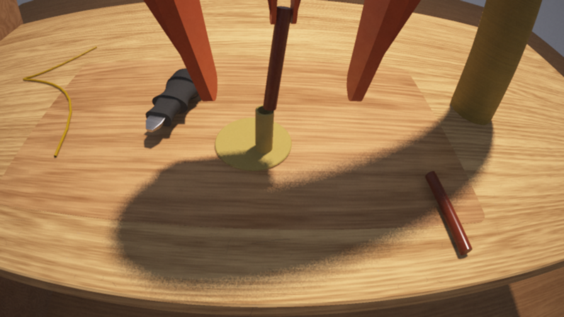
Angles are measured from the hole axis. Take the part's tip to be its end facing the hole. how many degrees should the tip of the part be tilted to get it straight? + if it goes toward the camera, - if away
-9°

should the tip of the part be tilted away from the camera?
yes

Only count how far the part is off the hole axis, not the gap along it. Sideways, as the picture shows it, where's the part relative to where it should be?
Too far right

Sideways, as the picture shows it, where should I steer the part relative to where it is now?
Further left

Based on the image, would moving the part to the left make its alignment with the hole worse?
No

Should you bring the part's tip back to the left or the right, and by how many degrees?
The right, 5°

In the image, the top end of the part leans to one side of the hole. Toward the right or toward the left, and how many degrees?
Toward the right, 5°

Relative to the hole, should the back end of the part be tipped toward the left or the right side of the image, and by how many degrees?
Toward the left side, 5 degrees
